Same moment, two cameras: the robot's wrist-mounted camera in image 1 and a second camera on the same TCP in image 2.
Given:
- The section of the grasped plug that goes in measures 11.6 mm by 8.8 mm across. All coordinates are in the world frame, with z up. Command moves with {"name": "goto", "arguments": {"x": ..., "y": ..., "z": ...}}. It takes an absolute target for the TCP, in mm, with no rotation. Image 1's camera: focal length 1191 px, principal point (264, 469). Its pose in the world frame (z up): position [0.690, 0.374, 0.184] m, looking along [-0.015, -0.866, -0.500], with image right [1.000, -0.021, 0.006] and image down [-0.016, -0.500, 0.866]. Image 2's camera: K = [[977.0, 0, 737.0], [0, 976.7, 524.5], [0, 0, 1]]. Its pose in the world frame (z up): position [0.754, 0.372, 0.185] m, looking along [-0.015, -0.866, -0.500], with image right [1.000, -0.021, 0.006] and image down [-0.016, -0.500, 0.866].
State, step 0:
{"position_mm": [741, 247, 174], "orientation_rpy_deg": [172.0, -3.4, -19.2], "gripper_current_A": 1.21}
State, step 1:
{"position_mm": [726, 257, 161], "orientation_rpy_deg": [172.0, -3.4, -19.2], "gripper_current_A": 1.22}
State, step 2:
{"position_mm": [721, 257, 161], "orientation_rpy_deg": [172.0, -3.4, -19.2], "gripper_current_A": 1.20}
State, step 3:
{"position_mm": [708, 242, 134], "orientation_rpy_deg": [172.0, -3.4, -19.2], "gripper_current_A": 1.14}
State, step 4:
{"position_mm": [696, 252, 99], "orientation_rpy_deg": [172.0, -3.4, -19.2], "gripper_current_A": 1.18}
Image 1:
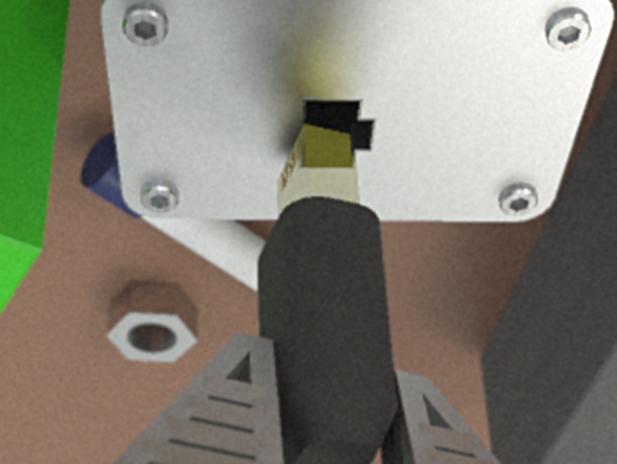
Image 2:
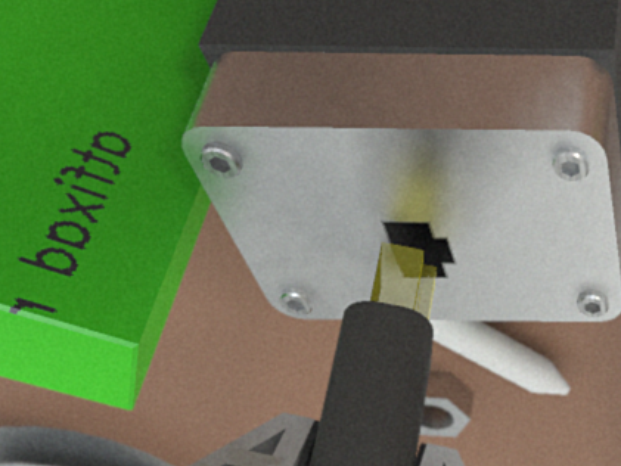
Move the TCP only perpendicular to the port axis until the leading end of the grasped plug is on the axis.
{"name": "goto", "arguments": {"x": 698, "y": 254, "z": 99}}
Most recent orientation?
[172.0, -3.4, -19.2]
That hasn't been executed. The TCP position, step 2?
[721, 257, 161]
